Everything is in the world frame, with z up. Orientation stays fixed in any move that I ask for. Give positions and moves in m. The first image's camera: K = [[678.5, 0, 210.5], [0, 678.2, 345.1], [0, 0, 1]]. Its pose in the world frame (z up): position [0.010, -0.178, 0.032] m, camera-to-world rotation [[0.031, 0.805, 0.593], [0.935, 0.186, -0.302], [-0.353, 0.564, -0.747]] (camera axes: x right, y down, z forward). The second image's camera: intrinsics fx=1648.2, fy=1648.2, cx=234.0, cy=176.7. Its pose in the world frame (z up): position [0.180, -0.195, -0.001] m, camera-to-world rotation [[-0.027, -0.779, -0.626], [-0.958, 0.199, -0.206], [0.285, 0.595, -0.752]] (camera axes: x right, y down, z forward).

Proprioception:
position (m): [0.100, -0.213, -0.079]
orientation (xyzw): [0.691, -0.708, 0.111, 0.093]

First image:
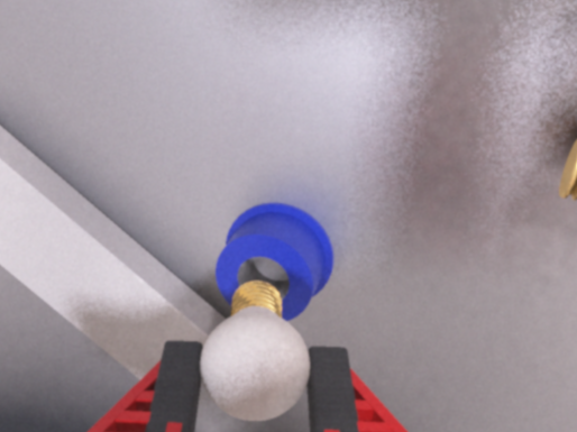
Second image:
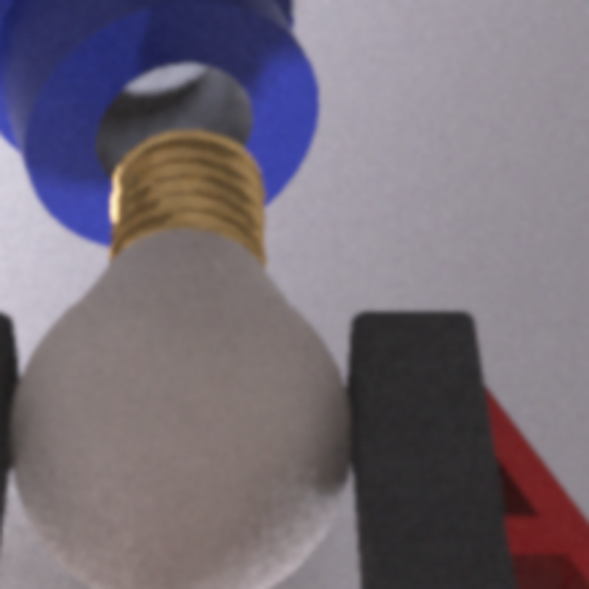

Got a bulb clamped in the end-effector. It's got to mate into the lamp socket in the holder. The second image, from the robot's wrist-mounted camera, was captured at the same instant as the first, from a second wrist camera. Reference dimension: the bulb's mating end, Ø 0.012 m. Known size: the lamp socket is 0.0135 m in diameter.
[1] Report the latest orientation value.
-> [0.691, -0.708, 0.111, 0.093]

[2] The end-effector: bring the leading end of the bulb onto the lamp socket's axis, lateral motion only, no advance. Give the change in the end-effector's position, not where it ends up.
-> [-0.001, -0.001, 0.000]
